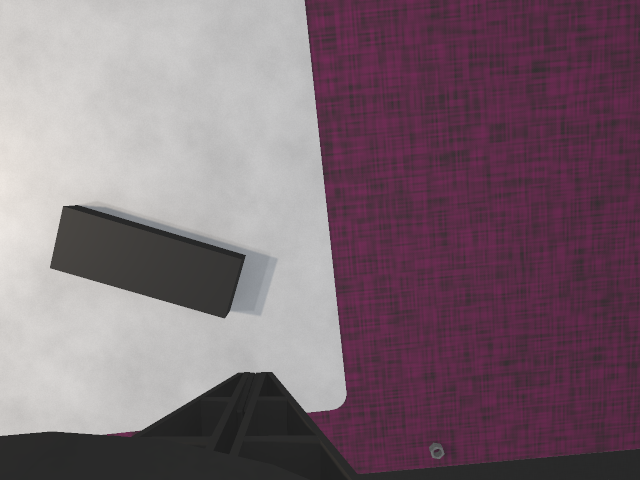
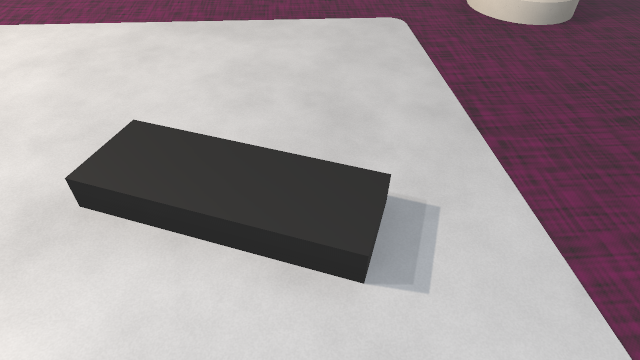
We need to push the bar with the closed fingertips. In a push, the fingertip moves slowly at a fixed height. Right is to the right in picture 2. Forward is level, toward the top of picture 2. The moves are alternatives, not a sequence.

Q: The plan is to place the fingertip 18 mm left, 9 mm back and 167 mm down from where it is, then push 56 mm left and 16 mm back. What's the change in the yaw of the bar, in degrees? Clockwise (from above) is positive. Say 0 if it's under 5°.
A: 18

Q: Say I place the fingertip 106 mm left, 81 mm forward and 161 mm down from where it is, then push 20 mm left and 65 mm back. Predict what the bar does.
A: It slides, and turns counterclockwise by about 20° (seen from above).

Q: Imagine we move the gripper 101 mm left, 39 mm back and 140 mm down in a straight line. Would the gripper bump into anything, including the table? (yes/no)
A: no

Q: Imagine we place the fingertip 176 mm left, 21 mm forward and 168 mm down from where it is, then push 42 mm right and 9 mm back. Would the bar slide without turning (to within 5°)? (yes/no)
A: yes

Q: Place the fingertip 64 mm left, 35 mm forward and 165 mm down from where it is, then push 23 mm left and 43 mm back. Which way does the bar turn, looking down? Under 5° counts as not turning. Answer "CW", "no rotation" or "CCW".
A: CW

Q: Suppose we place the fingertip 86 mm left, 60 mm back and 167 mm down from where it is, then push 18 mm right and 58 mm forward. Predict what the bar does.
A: It slides, and turns counterclockwise by about 25° (seen from above).

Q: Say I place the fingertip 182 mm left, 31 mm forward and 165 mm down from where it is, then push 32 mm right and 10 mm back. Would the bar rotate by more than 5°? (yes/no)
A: no

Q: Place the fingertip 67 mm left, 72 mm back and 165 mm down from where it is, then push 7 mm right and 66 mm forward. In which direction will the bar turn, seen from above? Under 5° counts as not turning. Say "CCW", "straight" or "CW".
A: CCW

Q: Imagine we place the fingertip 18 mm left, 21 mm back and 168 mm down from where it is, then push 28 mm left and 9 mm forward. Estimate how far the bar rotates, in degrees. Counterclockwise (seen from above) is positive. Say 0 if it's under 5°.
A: 0

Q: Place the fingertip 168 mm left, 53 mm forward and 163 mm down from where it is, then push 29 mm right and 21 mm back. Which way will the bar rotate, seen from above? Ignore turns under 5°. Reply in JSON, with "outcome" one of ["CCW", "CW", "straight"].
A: {"outcome": "straight"}
